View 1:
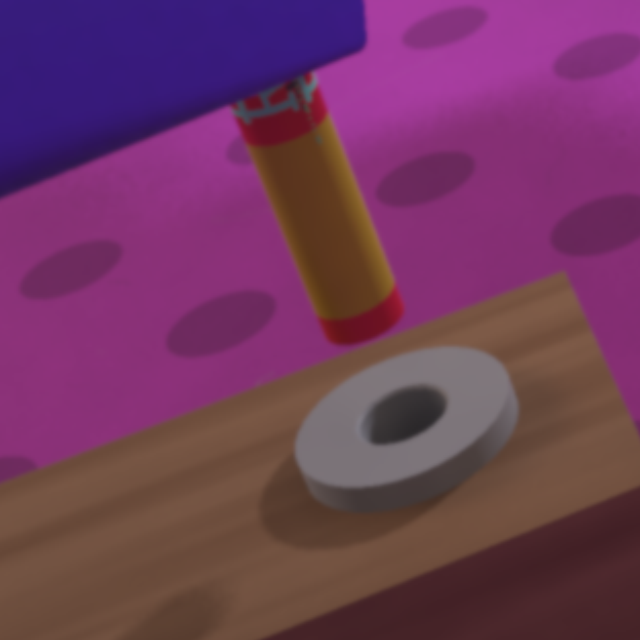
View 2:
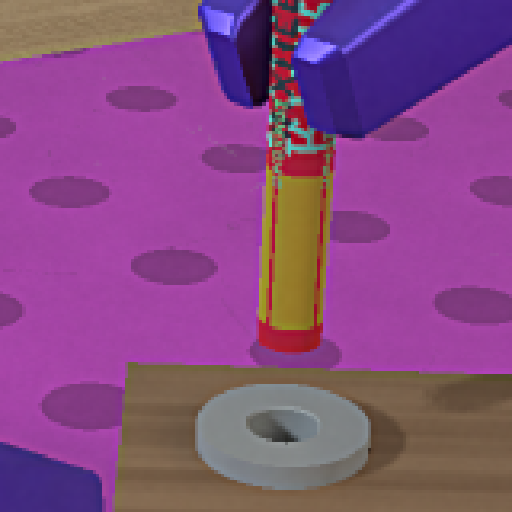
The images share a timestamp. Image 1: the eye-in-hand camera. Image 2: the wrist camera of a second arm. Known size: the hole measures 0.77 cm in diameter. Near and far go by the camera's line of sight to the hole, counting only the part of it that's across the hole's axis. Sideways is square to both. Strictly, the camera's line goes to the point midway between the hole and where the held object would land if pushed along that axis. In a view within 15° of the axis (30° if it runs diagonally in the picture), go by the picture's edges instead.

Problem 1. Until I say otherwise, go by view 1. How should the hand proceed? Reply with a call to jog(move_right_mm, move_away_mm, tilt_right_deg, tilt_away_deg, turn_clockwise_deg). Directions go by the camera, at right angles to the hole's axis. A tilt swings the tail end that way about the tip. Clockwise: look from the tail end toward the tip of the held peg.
jog(0.1, 0.3, 0, 0, 0)
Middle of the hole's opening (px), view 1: (402, 413)
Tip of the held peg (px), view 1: (364, 320)
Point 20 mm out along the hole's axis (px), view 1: (326, 220)
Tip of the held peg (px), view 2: (289, 338)
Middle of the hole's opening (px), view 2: (283, 423)
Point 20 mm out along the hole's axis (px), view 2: (293, 253)
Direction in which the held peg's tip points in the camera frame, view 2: [-0.06, 0.83, 0.56]
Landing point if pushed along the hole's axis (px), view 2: (284, 422)
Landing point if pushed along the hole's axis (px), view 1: (402, 415)
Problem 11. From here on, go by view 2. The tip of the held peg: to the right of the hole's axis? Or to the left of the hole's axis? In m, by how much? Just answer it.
0.000 m
